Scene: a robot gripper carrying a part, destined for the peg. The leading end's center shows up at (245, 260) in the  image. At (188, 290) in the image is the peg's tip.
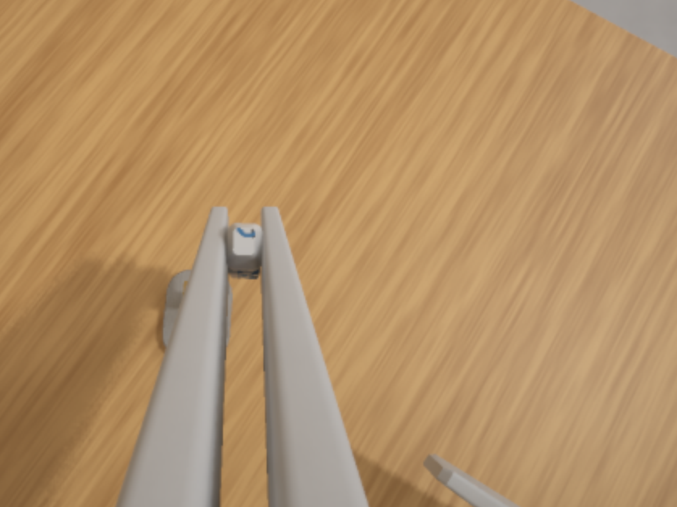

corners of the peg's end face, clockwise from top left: (184, 280), (194, 281), (192, 300), (182, 299)
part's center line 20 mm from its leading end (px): (244, 253)
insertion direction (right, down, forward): [0.01, 0.31, 0.95]
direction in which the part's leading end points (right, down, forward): [0.02, 0.22, 0.98]
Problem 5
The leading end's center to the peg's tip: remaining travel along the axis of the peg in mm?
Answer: Hard to tell from nearly end-on: roughly 12 to 31 mm. A side view would settle it.
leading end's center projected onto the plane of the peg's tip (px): (244, 270)
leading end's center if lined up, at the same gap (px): (183, 282)
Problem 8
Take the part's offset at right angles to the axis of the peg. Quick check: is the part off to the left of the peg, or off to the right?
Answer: It's off to the right.
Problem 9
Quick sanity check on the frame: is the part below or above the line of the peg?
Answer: Above
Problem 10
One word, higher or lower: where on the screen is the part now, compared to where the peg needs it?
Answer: higher
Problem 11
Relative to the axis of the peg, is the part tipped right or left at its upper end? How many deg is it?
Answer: 1° left
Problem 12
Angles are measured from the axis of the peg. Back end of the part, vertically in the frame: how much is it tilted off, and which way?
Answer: 5°, down
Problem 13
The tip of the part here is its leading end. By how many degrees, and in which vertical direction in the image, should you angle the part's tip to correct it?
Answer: 5° down
